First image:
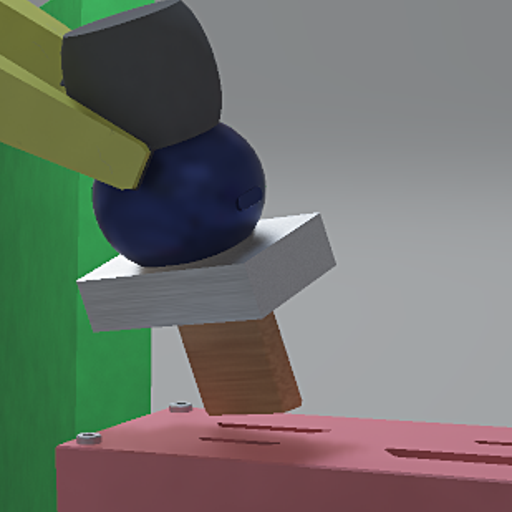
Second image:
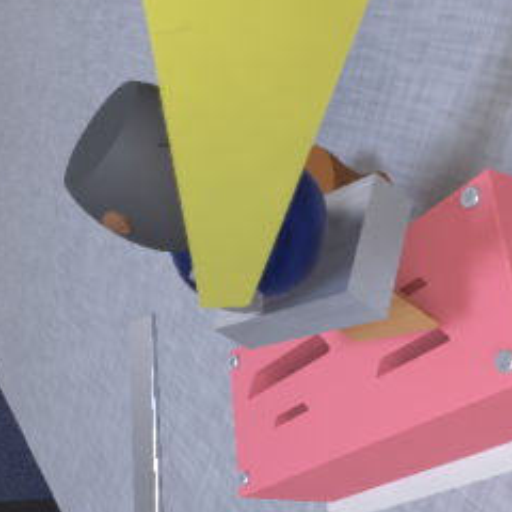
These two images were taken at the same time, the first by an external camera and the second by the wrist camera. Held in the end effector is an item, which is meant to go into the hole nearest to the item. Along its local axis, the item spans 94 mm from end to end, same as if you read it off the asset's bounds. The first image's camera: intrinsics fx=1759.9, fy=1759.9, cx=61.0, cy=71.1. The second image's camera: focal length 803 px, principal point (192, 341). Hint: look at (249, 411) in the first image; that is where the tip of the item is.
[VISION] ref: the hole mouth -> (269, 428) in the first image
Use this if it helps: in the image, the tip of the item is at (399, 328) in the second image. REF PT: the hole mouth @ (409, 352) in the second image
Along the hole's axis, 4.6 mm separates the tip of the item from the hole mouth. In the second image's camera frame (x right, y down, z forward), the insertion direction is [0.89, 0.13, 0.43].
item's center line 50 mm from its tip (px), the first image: (182, 204)
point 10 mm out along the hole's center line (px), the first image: (268, 384)
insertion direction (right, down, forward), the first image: [0.04, 1.00, -0.03]
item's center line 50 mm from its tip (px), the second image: (256, 236)
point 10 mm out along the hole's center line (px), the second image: (379, 347)
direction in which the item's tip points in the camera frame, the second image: [0.79, 0.42, 0.45]
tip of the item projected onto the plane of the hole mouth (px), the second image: (412, 330)
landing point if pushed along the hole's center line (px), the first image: (250, 431)
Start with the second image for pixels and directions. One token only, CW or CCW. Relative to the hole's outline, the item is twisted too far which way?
CW
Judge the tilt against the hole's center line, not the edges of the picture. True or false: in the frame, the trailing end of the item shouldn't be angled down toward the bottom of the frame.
False
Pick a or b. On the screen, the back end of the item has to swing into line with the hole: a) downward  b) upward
a
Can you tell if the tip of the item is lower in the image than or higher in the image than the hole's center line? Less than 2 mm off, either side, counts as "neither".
higher
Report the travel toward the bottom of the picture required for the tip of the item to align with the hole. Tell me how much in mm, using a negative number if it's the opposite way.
+5.7
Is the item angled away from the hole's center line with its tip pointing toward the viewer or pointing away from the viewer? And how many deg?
away, 1°
